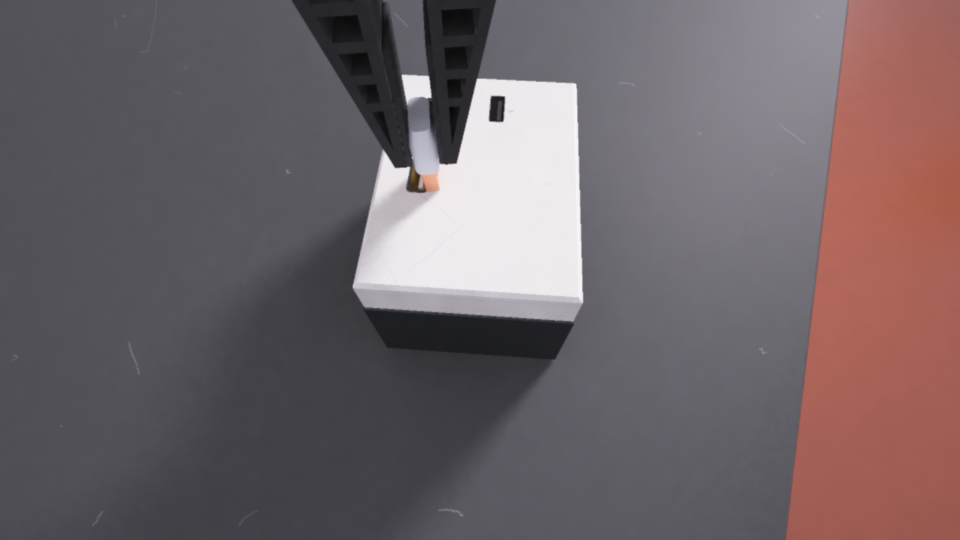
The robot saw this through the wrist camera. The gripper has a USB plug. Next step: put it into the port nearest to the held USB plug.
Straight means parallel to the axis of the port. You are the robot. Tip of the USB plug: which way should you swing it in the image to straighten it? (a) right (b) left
b
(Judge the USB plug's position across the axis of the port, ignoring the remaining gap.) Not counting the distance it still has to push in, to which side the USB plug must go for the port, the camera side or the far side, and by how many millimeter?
To the far side, 2 mm.
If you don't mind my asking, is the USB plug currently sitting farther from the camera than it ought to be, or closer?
closer
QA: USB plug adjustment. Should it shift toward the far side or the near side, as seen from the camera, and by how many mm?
Far side, 2 mm
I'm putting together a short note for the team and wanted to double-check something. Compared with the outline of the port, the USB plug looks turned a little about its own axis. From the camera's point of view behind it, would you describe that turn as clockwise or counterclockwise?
Counterclockwise
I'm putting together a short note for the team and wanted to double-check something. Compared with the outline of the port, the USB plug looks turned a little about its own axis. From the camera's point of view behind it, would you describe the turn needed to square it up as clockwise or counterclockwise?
Clockwise
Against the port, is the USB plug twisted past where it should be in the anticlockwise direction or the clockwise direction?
anticlockwise
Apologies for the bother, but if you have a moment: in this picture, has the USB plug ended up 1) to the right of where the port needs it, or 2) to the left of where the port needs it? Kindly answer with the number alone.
1
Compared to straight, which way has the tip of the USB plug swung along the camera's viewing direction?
Away from the camera
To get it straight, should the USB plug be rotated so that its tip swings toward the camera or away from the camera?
Toward the camera
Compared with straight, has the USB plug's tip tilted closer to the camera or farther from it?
Farther from the camera.
